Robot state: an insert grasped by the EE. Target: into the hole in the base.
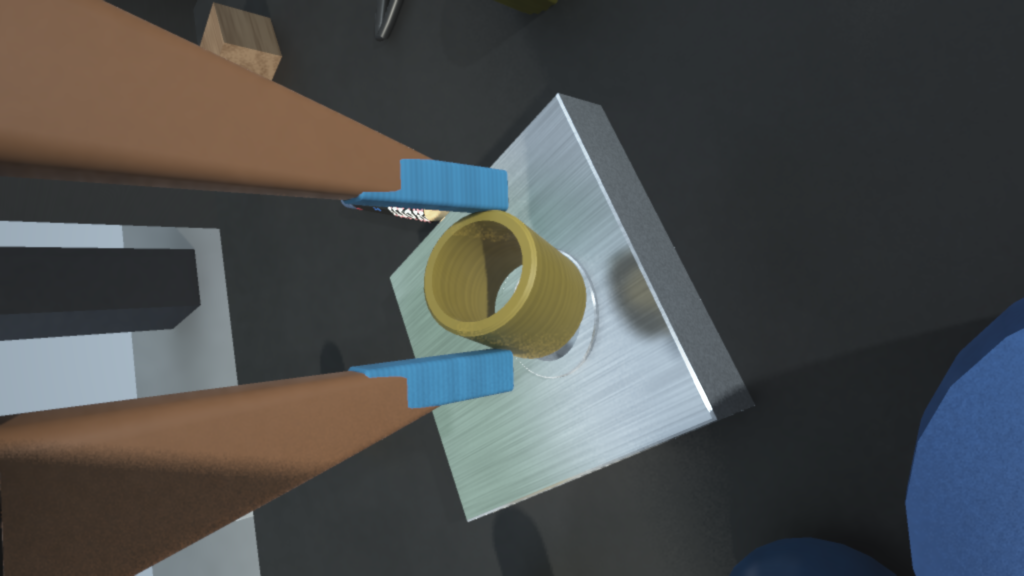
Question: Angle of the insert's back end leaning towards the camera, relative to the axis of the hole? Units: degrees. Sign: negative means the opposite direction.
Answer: 19
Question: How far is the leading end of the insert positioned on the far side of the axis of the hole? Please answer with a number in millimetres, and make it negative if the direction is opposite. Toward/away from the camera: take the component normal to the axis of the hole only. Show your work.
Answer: Leading end at (533, 303), hole at (544, 312)
Gap along the axis ≈ 20.4 mm
Pushed straight in, it lands at (586, 299)
Its miss has a component of 43.3 px nearer to the camera
Scale that way ≈ 2.62 px/mm
Offset = 43.3 / 2.62 = 16.5 mm
Final answer: -16.5
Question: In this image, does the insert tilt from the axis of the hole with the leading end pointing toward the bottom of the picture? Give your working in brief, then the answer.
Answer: Leading end at (533, 303)
20 mm back along its center line: (493, 280)
If it were straight, that would be at (471, 307)
The difference has a component of 24.5 px toward the top of the picture
At about 4.46 px/mm, that's 24.5 / 4.46 = 5.5 mm
Its back end leans asin(5.5 / 20) = 16° that way, so its leading end points toward the bottom of the picture
Final answer: yes
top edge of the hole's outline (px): (540, 264)
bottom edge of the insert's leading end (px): (531, 358)
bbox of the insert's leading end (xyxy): [485, 250, 586, 358]
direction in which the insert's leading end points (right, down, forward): [0.48, 0.27, 0.84]
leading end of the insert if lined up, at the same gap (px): (491, 317)
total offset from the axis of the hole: 16.8 mm
